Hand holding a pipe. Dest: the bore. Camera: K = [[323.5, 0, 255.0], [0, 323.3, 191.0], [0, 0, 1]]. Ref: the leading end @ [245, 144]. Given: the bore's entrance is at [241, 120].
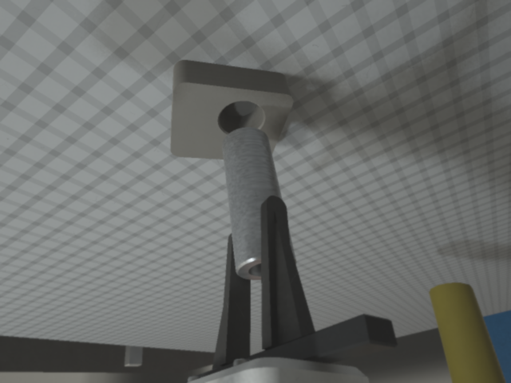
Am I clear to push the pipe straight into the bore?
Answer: Yes. It's lined up and straight, so slide it straight in.

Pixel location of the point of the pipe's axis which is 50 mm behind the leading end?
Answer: [259, 228]

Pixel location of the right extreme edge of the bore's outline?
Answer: [263, 116]

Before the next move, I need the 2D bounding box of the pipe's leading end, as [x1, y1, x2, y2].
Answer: [222, 127, 268, 160]

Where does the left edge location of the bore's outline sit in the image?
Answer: [219, 123]

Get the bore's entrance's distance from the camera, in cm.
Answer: 18.5 cm

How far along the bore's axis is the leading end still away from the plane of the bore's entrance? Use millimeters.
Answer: 19 mm

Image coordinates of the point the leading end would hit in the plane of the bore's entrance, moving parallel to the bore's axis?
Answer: [241, 119]

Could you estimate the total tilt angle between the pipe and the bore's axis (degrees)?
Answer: 0°
